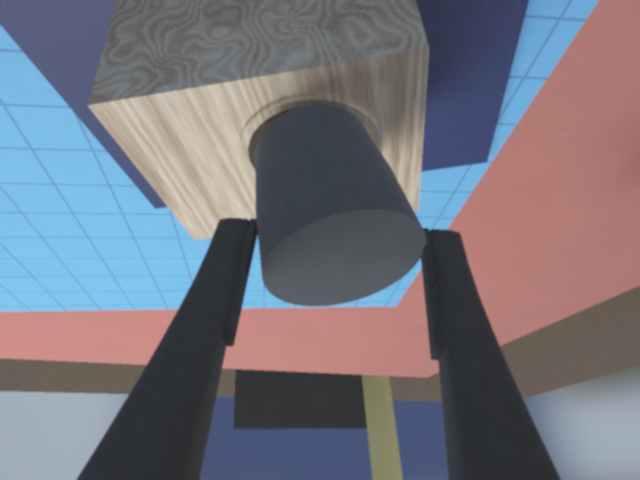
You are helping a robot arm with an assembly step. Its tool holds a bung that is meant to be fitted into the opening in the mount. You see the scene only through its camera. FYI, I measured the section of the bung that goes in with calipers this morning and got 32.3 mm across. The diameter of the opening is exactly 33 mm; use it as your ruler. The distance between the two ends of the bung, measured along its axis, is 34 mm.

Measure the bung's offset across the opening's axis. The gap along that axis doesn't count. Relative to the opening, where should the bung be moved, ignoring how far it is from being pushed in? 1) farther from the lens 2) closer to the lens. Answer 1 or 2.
1
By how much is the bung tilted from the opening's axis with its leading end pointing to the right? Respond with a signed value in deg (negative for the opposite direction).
-9
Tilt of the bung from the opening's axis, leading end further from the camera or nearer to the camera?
further
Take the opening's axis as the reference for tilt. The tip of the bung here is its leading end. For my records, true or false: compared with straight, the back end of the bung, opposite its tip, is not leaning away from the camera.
True
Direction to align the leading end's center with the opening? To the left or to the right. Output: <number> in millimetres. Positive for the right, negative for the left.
0.0
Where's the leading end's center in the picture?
[311, 151]
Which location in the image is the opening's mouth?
[311, 153]
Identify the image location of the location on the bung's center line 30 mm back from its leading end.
[340, 248]
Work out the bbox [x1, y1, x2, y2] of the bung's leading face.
[255, 104, 366, 190]
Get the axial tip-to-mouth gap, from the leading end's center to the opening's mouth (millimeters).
3.8 mm
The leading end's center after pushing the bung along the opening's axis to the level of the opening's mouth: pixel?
[310, 139]
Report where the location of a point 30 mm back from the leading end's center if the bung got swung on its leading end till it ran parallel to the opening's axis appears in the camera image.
[318, 258]
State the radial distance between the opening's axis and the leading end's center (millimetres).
5.1 mm
